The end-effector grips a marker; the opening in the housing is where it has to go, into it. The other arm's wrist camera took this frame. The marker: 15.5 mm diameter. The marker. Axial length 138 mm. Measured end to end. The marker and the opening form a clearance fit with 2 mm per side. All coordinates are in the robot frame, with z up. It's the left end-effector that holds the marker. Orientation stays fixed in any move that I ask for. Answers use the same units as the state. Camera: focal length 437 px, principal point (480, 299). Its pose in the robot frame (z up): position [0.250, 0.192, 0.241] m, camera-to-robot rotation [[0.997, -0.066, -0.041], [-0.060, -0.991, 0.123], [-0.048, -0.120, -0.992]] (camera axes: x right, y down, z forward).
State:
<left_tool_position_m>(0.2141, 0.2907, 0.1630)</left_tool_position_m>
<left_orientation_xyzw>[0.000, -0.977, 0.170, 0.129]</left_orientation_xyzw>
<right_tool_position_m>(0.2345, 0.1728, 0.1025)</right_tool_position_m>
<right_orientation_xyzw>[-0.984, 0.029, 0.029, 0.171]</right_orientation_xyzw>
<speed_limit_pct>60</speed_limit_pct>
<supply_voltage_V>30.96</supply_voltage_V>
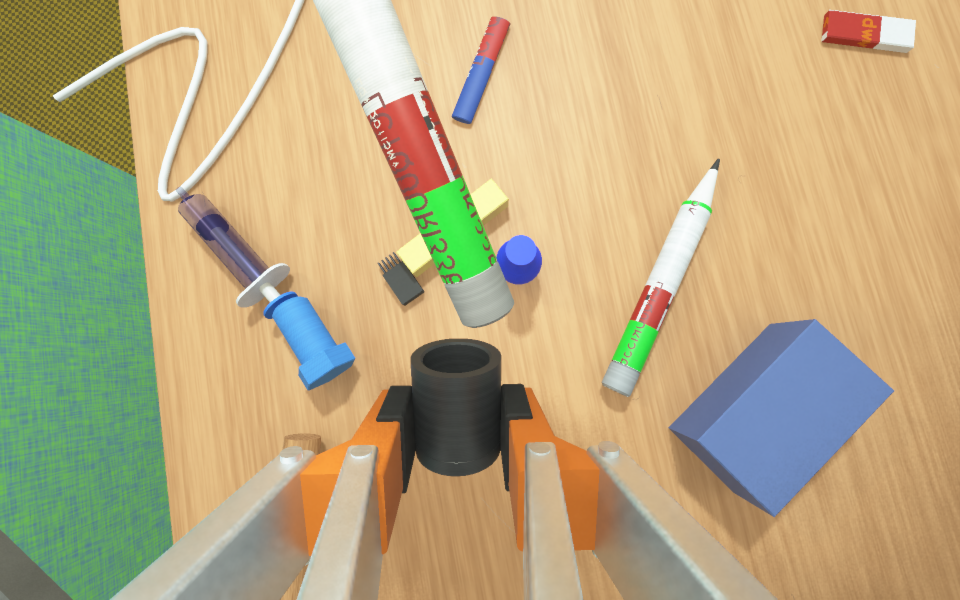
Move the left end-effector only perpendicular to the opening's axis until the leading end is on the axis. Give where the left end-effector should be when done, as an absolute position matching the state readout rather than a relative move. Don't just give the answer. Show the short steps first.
Now at (0.2141, 0.2907, 0.1630)
Move by (-0.0096, 0.0021, -0.0029)
x: 0.2141 - 0.0096 = 0.2045
y: 0.2907 + 0.0021 = 0.2928
z: 0.1630 - 0.0029 = 0.1601
So: (0.2045, 0.2928, 0.1601)
